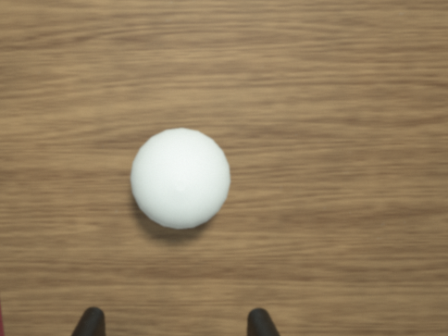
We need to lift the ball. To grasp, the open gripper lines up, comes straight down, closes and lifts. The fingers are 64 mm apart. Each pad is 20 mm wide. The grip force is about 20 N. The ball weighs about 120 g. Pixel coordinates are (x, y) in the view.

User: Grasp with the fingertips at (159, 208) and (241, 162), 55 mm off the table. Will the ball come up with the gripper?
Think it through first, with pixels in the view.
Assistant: Way in: a finger hits the ball at (153, 204).
Answer: No
